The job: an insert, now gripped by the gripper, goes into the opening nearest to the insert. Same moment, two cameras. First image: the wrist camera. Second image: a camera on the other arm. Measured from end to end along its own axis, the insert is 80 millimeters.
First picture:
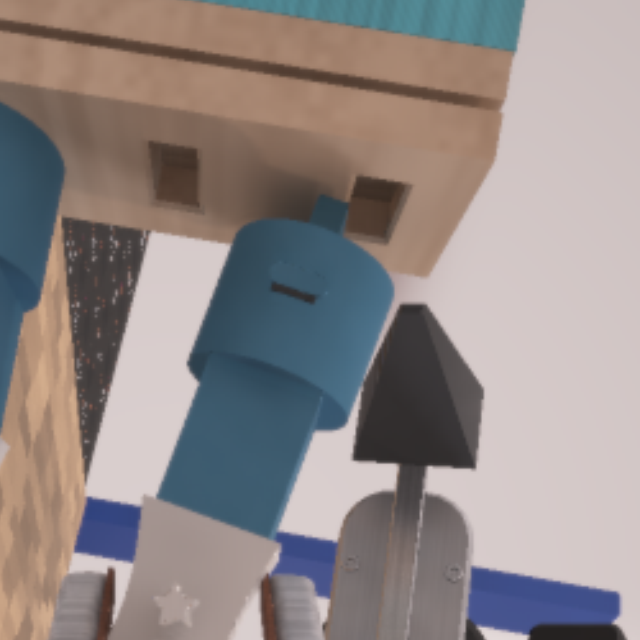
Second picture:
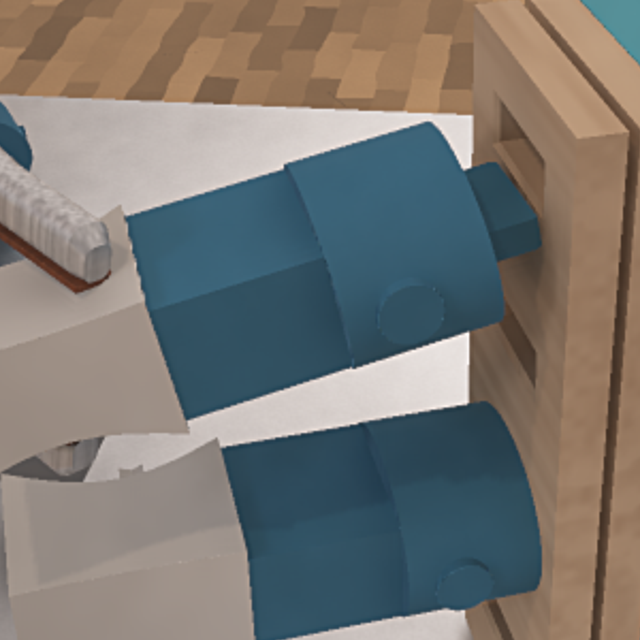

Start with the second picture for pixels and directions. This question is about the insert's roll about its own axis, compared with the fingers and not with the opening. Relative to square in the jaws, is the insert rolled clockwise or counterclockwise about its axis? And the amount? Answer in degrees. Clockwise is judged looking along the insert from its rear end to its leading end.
Counterclockwise, 5°

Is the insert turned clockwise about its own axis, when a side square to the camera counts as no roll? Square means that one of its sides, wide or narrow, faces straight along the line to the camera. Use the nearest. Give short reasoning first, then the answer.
Across its leading end, its midline runs from [516, 188] to [521, 216]
Square to the camera, that would run from [514, 186] to [523, 217]
So it's rolled about 31° clockwise
Answer: Yes

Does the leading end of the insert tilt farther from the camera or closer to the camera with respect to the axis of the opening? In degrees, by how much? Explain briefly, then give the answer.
If it were straight, the insert would be seen about 73° from end-on
It's seen about 78° from end-on
Its rear end leans 78 - 73 = 5° farther from the camera, so its leading end points closer to the camera
Answer: Closer, 5°

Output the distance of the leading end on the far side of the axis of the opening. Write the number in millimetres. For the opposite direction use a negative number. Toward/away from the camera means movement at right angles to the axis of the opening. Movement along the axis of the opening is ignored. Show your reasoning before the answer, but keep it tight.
The second picture: leading end at [518, 202], opening at [517, 152]
The first picture: leading end at [331, 222], opening at [371, 212]
Let g be the gap along the axis, d the offset away from the second picture's camera, and s the offset downward in the second picture
s ≈ 6.4 mm
In the second picture it looks 0.7 mm out along the axis: 0.96 g + 0.29 d = 0.7
In the first picture it looks 2.2 mm out along the axis: 0.91 g - 0.37 d + 0.18 s = 2.2
Solving: g = 0.9 mm, d = -0.6 mm
Answer: -0.6

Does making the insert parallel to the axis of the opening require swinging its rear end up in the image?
Yes

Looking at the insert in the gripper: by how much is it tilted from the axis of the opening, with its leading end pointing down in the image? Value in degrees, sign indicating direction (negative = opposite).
-9

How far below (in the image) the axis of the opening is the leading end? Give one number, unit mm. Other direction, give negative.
6.4
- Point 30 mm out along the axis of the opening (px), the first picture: [335, 412]
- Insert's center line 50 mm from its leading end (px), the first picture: [213, 535]
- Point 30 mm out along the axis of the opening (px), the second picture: [292, 182]
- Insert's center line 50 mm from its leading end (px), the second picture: [147, 317]
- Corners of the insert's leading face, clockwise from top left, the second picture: [496, 161], [537, 216], [542, 245], [501, 189]
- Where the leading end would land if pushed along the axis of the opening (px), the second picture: [525, 201]
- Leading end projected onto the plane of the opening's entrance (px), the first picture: [332, 216]
